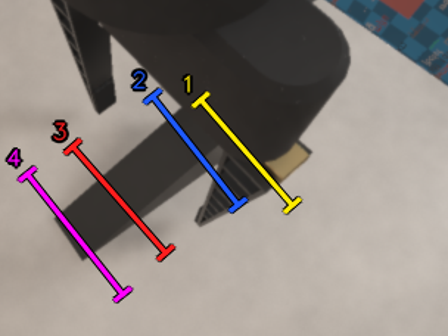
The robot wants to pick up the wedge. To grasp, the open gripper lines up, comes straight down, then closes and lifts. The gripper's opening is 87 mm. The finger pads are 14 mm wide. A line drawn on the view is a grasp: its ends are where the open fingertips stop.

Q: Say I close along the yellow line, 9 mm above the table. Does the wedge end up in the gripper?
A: No
